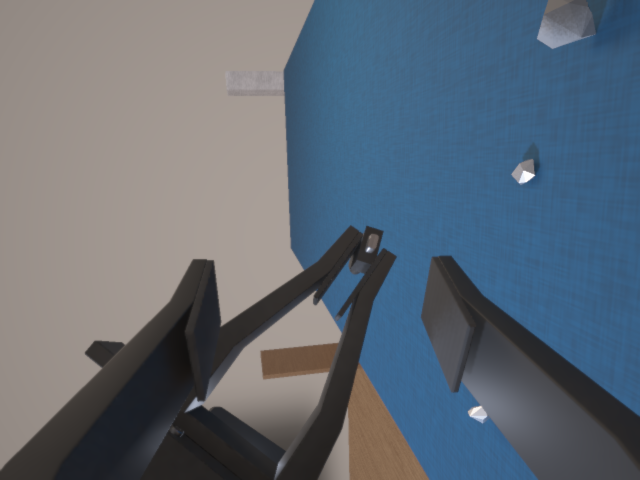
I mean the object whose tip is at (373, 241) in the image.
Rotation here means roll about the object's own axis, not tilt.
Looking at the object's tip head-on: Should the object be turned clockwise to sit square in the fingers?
Yes
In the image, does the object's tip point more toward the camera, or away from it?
Toward
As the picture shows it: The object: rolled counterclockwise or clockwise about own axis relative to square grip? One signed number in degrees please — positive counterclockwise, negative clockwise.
+19
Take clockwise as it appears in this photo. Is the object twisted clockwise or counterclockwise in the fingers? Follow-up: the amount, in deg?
Counterclockwise, 19°
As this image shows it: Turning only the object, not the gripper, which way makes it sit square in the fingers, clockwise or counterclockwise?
Clockwise
